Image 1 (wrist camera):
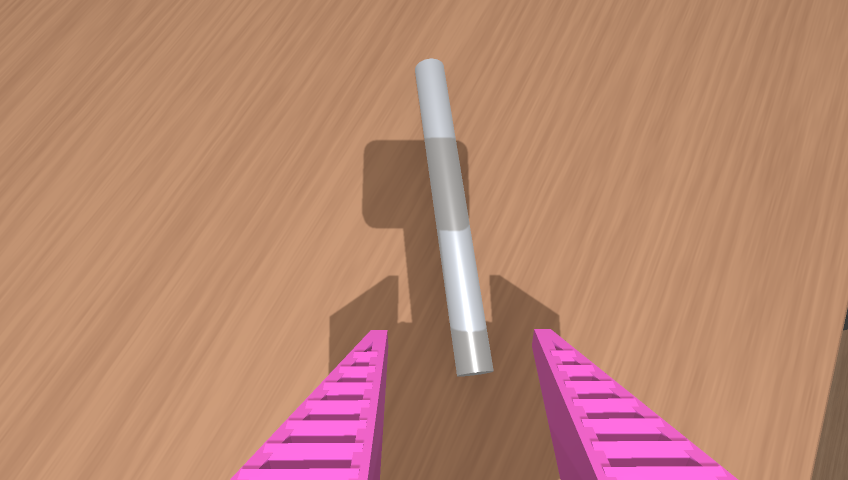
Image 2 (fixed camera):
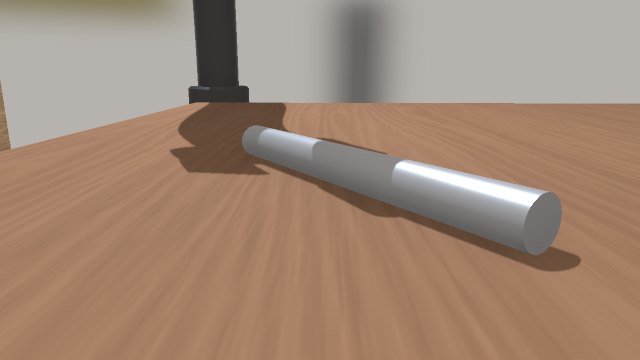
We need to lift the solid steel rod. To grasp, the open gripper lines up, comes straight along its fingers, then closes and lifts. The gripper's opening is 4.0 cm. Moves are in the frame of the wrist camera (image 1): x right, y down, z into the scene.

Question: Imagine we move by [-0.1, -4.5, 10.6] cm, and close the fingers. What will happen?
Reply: It's held firmly, and lifts cleanly.

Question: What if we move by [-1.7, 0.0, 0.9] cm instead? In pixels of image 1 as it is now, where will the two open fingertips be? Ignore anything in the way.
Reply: [332, 332] and [469, 331]

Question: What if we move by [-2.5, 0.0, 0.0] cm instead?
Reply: [297, 338] and [442, 337]

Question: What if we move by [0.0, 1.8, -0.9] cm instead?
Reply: [385, 413] and [540, 412]

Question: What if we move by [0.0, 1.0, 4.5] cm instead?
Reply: [396, 341] and [505, 341]

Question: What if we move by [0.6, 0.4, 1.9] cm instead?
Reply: [412, 337] and [539, 336]

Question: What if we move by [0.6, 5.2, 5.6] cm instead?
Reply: [414, 443] and [517, 442]

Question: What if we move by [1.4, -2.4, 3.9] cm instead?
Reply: [436, 247] and [549, 247]
